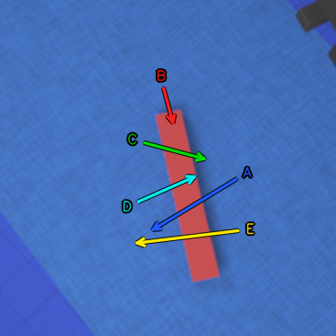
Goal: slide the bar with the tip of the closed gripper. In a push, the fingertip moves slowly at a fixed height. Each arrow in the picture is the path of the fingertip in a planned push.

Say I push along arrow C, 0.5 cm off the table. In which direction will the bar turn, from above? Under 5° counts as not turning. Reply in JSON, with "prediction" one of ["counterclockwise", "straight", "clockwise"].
{"prediction": "clockwise"}
